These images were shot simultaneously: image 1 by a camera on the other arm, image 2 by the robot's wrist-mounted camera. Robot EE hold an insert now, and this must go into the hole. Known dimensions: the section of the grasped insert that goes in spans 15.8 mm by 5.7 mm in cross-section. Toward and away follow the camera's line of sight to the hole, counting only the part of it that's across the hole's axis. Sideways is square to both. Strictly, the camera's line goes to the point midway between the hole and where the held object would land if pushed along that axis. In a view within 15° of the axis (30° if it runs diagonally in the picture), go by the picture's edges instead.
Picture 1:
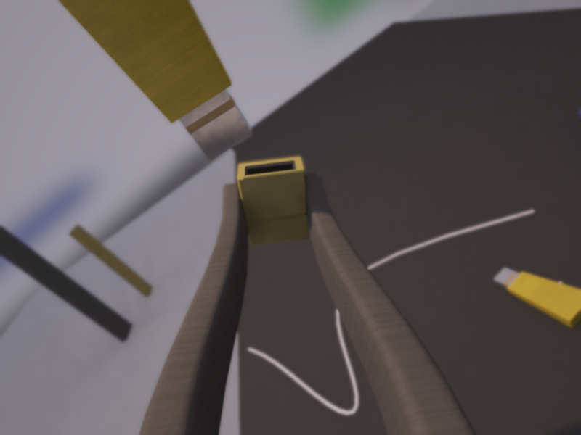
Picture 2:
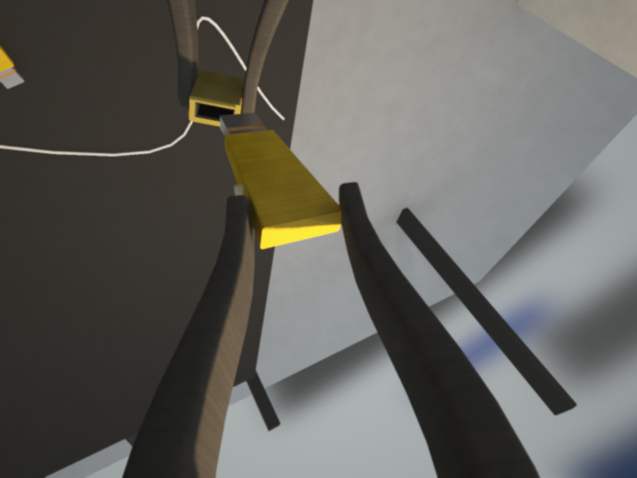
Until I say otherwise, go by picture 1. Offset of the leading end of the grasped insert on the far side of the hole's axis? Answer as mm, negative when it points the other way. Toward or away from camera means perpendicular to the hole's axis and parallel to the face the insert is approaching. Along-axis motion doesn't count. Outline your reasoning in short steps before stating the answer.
Picture 1: leading end at (231, 144), hole at (270, 167)
Picture 2: leading end at (237, 119), hole at (214, 113)
Let g be the gap along the axis, d the offset away from picture 1's camera, and s the offset to the right in picture 1
s ≈ -11.3 mm
In picture 1 it looks 8.6 mm out along the axis: 0.9 g + 0.43 d + 0.02 s = 8.6
In picture 2 it looks -0.6 mm out along the axis: 0.5 g + 0.84 d + 0.21 s = -0.6
Solving: g = 12.3 mm, d = -5.2 mm
=> -5.2

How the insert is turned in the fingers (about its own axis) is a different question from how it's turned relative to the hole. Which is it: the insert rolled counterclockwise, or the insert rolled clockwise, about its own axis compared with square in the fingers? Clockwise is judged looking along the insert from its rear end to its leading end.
Clockwise

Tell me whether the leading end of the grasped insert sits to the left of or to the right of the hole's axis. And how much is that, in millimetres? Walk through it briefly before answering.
Leading end at (231, 144), hole at (270, 167)
Gap along the axis ≈ 12.3 mm
Pushed straight in, it lands at (238, 179)
Its miss has a component of 33.3 px left
Scale that way ≈ 2.94 px/mm
Offset = 33.3 / 2.94 = 11.3 mm
=> Left, 11.3 mm

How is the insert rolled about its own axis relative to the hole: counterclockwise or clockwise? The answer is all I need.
Counterclockwise

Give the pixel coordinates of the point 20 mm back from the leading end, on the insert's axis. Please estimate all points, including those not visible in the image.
(191, 88)

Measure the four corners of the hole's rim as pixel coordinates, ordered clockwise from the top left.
(247, 166), (292, 161), (293, 168), (247, 174)

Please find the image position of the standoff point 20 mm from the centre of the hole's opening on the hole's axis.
(262, 110)

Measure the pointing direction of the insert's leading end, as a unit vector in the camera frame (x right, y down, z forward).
[0.48, 0.70, 0.52]

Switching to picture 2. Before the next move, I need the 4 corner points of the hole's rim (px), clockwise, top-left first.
(196, 103), (232, 110), (231, 122), (196, 115)

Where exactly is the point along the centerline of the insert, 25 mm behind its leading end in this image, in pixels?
(257, 153)

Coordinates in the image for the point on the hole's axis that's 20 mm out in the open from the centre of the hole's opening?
(208, 136)

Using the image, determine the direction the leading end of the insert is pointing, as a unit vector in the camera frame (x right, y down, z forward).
[-0.43, -0.71, 0.56]

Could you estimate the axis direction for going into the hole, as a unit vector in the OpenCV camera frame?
[-0.05, -0.72, 0.69]

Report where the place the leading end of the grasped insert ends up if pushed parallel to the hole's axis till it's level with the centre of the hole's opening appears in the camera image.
(239, 106)

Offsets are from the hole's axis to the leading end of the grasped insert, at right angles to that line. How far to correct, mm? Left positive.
10.2 mm
